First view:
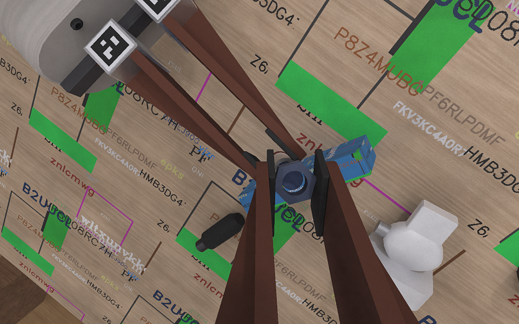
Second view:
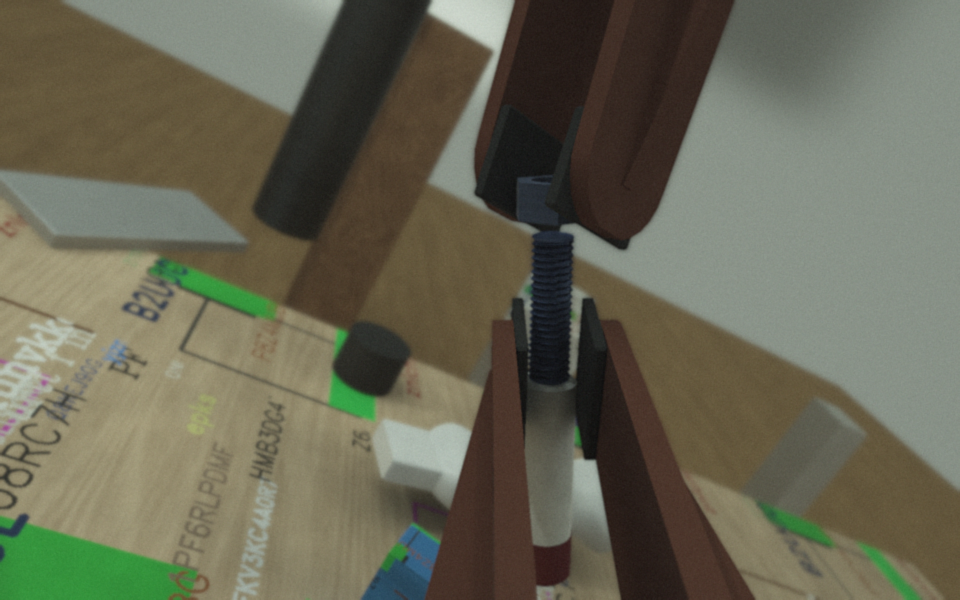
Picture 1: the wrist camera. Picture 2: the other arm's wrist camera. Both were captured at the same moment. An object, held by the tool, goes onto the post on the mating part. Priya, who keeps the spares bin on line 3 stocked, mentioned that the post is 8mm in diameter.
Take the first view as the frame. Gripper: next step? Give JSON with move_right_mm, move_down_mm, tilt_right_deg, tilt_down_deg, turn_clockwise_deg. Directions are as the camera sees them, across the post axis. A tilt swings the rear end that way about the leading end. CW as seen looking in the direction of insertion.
{"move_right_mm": 0.0, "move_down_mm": 0.0, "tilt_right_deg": 0, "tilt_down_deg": 0, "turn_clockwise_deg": 0}
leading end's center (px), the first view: (292, 180)
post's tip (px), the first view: (292, 179)
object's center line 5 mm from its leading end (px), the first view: (294, 182)
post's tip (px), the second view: (553, 234)
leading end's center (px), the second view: (553, 218)
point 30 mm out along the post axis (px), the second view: (558, 56)
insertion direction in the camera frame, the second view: [0.00, 0.96, 0.28]
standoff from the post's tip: 2.9 mm
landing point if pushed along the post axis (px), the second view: (553, 234)
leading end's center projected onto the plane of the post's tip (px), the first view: (292, 179)
